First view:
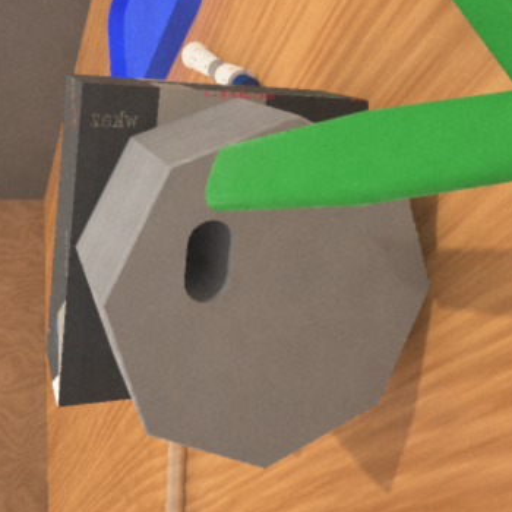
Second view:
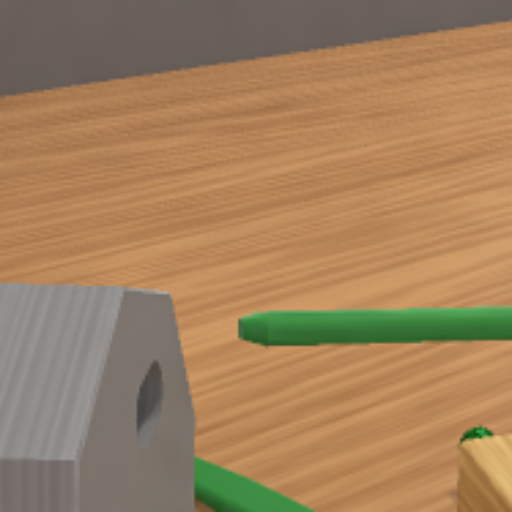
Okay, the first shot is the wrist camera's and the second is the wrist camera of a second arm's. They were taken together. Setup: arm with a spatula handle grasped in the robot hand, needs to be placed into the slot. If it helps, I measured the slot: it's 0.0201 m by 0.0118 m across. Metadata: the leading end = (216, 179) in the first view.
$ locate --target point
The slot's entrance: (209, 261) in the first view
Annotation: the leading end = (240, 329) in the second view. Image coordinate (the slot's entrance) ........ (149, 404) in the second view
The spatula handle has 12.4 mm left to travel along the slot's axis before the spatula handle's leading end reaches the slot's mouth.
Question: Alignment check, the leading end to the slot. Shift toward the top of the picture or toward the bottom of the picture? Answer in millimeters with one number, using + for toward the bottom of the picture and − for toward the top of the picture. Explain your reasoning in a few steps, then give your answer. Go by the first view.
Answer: Leading end at (216, 179), slot at (209, 261)
Gap along the axis ≈ 12.4 mm
Pushed straight in, it lands at (198, 167)
Its miss has a component of 95.5 px toward the top of the picture
Scale that way ≈ 4.16 px/mm
Offset = 95.5 / 4.16 = 23.0 mm
Answer: 23.0

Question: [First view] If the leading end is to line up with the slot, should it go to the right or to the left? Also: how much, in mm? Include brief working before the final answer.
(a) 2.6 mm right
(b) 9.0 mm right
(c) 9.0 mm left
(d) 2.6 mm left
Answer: Leading end at (216, 179), slot at (209, 261)
Gap along the axis ≈ 12.4 mm
Pushed straight in, it lands at (198, 167)
Its miss has a component of 10.4 px to the left
Scale that way ≈ 4.05 px/mm
Offset = 10.4 / 4.05 = 2.6 mm
Answer: a

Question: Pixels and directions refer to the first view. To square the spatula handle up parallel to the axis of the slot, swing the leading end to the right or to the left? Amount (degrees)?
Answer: Right, 5 deg

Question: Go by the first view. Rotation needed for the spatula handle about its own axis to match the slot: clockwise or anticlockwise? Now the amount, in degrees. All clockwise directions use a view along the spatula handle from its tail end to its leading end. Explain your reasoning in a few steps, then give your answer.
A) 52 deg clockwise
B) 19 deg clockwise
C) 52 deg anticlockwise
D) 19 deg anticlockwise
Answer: Across its leading end, its midline runs from (211, 198) to (221, 160)
Matched to the slot, that would run from (216, 199) to (216, 159)
So it's rolled about 19° clockwise
Answer: D

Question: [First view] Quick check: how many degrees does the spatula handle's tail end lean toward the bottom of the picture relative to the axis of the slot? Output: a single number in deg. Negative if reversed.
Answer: -16

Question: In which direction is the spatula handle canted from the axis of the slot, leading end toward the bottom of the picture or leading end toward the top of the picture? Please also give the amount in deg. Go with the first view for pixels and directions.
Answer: Down, 16 deg
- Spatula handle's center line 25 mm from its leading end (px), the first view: (272, 170)
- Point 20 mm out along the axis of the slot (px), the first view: (240, 294)
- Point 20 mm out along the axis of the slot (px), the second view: (266, 407)
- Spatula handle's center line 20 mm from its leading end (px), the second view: (346, 326)
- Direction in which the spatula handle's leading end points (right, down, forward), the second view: [-0.97, 0.05, -0.24]
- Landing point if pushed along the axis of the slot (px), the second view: (174, 327)
